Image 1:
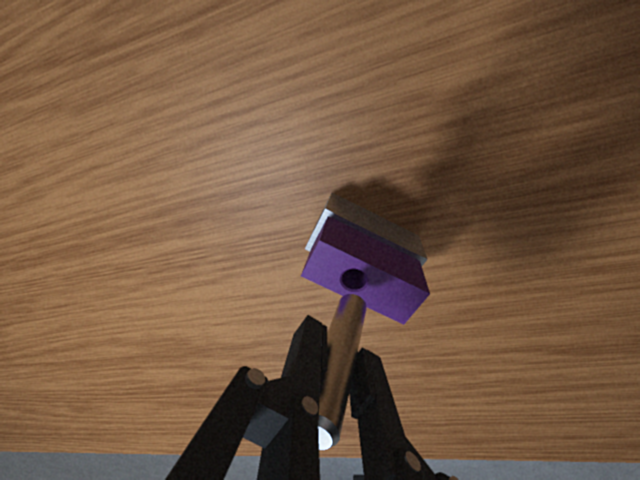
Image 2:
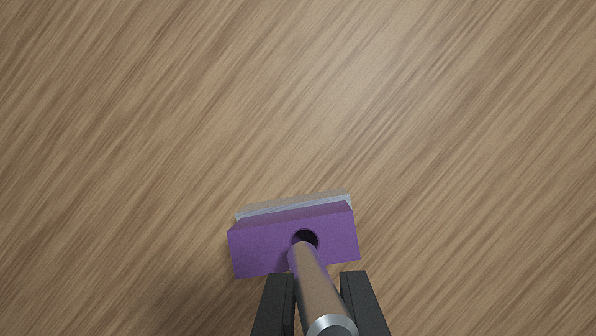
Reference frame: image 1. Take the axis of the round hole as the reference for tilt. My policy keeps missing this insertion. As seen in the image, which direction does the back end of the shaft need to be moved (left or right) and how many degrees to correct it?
Right, 7 degrees
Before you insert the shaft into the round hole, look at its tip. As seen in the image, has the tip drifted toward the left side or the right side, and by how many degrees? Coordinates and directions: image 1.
The right side, 7 degrees
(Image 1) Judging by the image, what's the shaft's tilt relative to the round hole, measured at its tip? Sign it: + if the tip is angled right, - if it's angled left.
7°
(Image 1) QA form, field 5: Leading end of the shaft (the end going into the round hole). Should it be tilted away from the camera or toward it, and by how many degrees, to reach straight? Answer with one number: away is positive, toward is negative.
-5°
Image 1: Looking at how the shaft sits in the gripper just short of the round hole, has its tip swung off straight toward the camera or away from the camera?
Its tip has swung 5° away from the camera.
